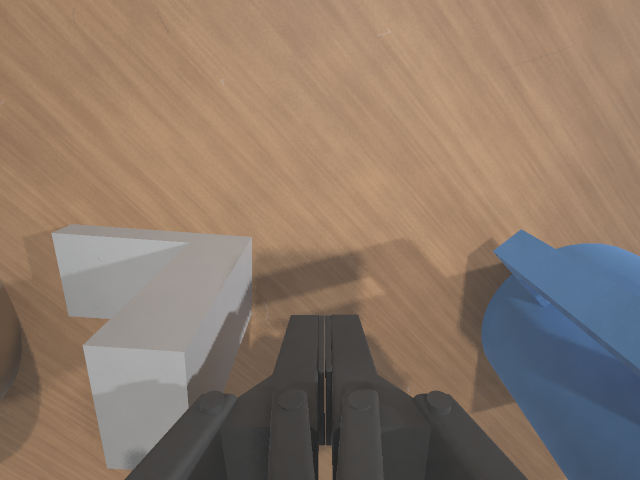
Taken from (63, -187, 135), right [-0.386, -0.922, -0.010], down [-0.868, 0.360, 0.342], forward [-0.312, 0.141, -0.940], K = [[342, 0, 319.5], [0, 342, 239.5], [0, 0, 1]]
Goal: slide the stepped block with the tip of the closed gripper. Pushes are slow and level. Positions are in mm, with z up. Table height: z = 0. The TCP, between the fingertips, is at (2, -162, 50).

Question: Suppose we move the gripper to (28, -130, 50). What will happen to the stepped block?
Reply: It slides, and turns counterclockwise by about 5° (seen from above).

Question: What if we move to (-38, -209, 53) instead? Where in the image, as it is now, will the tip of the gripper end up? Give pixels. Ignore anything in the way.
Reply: (514, 407)

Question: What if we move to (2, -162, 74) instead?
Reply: (325, 414)

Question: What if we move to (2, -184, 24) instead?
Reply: (378, 284)

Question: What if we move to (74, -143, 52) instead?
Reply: (132, 146)

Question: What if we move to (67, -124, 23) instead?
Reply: (141, 181)

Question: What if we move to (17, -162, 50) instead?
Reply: (304, 307)

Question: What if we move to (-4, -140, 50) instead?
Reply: (266, 385)
